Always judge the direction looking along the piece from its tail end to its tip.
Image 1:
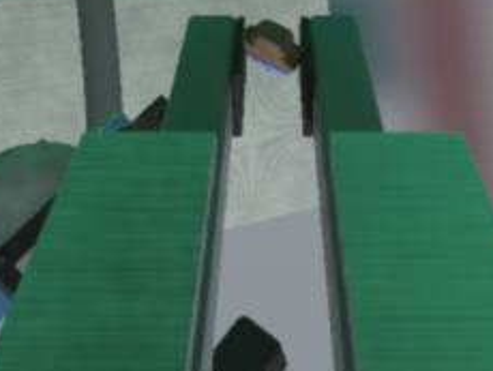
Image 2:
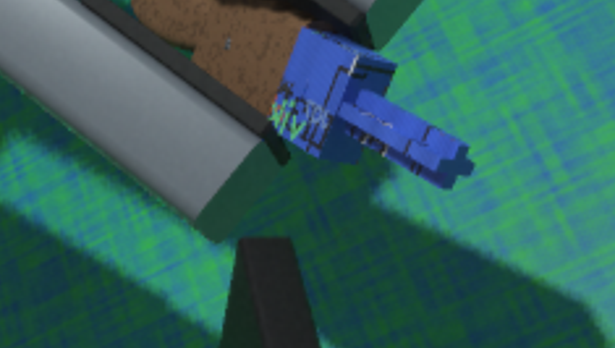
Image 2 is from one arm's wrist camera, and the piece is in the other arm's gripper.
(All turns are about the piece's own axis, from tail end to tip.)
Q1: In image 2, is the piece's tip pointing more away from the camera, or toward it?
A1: Toward
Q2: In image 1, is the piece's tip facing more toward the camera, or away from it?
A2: Away
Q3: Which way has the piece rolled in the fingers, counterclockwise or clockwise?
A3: Clockwise
